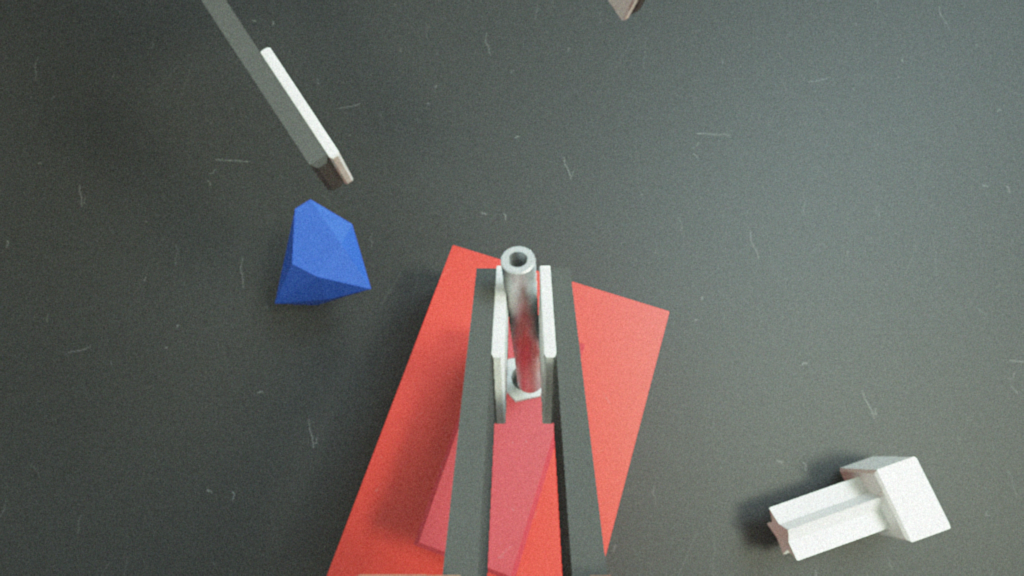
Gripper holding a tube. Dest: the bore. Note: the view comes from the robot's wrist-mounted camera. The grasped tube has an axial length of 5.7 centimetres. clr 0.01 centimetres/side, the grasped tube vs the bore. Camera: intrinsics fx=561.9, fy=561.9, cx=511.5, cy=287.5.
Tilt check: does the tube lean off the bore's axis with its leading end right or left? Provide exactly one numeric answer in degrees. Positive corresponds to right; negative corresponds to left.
2.9
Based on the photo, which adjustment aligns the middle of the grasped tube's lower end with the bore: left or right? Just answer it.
left
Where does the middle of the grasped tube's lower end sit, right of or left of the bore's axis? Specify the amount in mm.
right, 1.9 mm
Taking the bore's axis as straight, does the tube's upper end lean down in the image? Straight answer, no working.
no
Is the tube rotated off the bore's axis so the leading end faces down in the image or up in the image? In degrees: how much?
down, 18.7°
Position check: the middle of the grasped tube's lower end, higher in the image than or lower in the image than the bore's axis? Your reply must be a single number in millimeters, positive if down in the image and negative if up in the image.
2.0
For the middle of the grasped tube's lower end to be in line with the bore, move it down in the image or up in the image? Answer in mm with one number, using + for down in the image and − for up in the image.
-2.0
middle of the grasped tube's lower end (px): (530, 381)
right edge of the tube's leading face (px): (542, 381)
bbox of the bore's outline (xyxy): [511, 365, 535, 390]
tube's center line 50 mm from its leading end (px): (519, 279)
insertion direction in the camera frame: [0.02, 0.28, 0.96]
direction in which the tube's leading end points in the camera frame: [0.07, 0.57, 0.82]
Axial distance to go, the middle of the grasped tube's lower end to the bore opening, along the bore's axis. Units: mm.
Can't tell exactly when looking along the axis: about 2 to 20 mm. A look from the side would settle it.
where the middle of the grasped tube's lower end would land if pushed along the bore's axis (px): (529, 384)
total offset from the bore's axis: 2.7 mm
